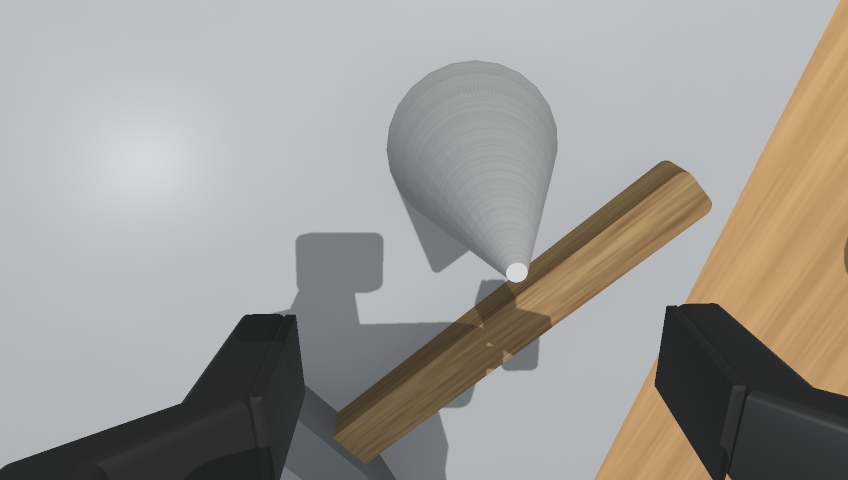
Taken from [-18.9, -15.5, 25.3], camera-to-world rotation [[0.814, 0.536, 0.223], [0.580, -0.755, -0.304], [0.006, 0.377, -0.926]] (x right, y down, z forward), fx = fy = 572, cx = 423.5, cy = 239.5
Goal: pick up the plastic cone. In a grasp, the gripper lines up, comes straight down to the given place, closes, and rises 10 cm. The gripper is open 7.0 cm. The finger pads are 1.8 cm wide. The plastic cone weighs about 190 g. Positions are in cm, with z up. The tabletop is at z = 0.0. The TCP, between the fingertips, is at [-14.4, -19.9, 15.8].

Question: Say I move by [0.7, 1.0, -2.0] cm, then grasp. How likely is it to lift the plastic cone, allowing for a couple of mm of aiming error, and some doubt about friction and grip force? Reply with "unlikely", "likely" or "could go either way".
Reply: unlikely

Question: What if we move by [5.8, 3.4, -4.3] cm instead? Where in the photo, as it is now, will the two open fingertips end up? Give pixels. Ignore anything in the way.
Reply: [581, 282] and [840, 276]

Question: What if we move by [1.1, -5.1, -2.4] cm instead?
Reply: [255, 456] and [518, 450]

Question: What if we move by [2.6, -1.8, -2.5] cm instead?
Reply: [370, 397] and [644, 390]

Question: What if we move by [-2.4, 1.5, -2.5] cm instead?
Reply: [262, 189] and [581, 181]

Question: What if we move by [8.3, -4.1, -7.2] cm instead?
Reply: [475, 432] and [666, 428]

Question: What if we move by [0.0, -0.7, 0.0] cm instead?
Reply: [282, 380] and [632, 371]

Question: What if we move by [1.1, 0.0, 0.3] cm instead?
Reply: [347, 390] and [706, 382]
